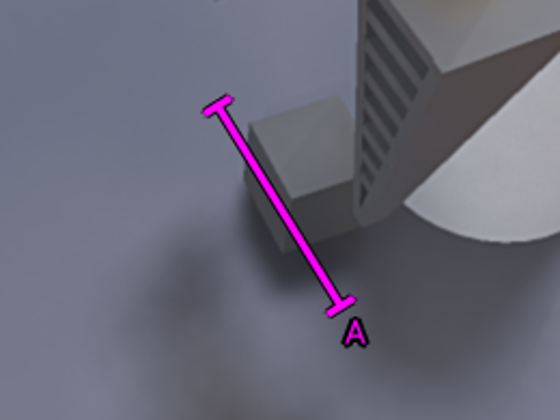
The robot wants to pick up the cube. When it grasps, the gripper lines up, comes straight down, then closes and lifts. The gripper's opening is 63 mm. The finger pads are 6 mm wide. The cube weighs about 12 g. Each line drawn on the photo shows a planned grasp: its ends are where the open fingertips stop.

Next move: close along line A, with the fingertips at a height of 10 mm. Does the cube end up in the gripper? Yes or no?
Yes
